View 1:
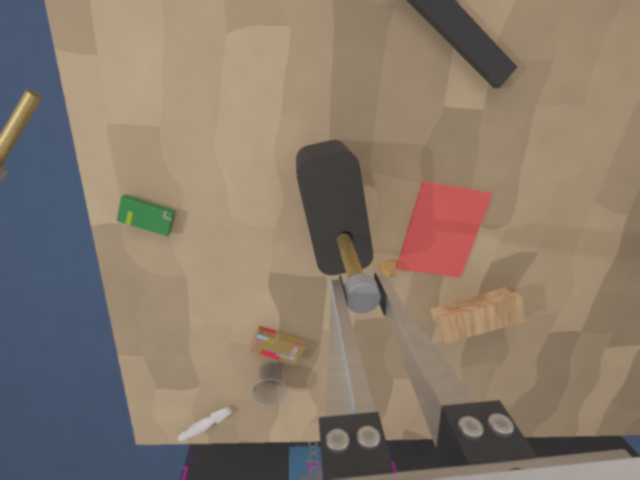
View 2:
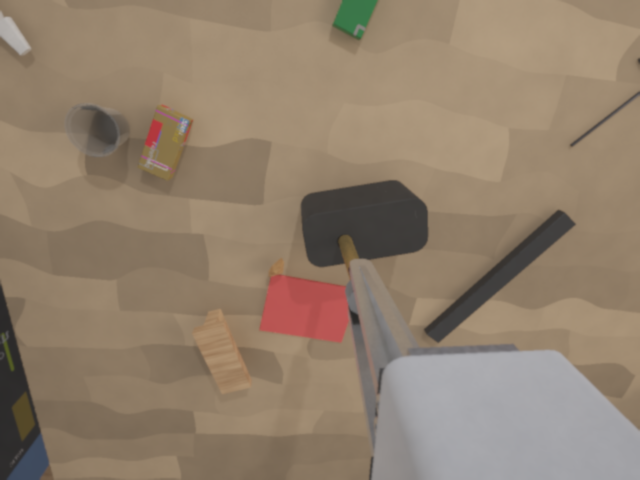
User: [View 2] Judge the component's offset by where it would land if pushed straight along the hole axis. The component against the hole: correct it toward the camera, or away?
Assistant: away
